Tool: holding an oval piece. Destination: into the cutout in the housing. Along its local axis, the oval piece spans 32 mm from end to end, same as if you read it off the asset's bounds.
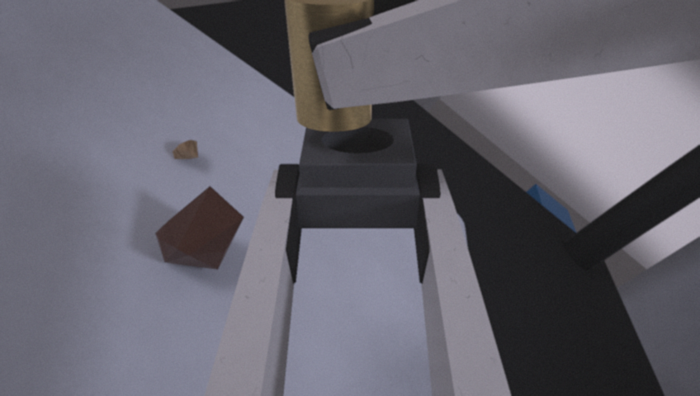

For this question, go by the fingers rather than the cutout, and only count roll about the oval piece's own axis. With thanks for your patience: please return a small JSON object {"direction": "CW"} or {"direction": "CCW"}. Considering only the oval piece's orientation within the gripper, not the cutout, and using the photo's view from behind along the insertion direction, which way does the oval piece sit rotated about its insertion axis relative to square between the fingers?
{"direction": "CW"}

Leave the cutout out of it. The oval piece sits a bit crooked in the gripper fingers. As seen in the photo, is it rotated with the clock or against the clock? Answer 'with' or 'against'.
with

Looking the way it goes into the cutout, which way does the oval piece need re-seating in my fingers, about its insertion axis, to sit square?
Counterclockwise

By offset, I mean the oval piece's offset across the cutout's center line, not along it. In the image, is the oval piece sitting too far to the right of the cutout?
No

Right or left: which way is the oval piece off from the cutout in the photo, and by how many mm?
Left, 6.7 mm
